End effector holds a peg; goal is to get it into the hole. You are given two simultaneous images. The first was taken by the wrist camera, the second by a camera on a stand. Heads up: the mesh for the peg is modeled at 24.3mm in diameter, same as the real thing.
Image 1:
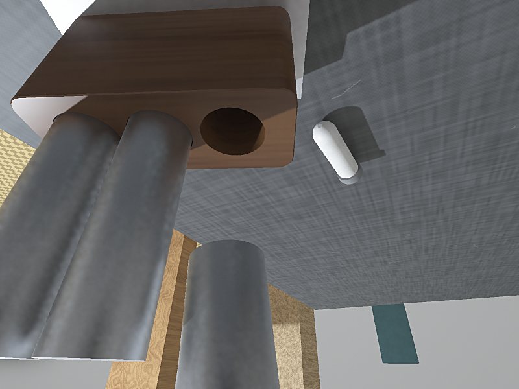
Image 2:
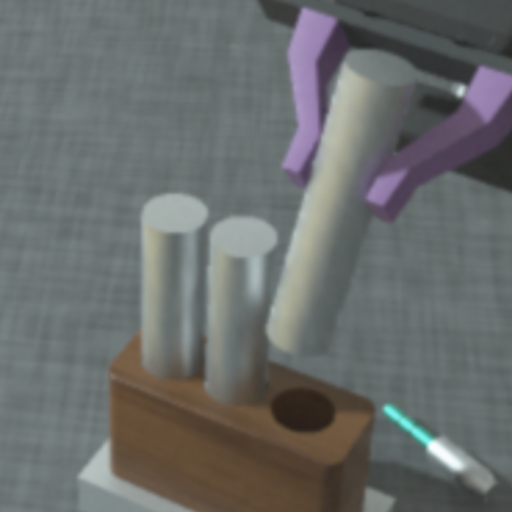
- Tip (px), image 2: (299, 336)
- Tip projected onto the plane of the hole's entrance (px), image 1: (236, 151)
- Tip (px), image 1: (227, 260)
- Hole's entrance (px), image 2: (303, 410)
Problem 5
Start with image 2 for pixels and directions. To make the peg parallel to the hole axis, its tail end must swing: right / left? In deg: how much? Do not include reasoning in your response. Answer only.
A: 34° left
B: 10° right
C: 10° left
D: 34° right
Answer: C
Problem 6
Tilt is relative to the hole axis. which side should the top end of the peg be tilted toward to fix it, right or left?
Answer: left
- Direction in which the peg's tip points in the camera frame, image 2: [-0.13, 0.84, 0.53]
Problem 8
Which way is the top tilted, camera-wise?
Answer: Away from the camera.
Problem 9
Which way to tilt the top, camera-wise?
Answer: Toward the camera.
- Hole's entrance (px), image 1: (233, 133)
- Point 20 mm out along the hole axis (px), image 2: (306, 372)
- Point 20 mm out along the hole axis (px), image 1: (228, 175)
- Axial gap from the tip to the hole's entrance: 47 mm
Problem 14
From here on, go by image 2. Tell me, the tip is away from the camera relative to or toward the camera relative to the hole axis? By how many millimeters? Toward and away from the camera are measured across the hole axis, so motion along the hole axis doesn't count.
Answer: 10 mm toward
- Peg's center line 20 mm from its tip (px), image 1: (227, 326)
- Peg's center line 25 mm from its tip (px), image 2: (315, 281)
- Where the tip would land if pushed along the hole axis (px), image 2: (291, 426)
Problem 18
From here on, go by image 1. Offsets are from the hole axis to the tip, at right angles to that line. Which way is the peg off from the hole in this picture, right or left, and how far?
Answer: Right, 2 mm
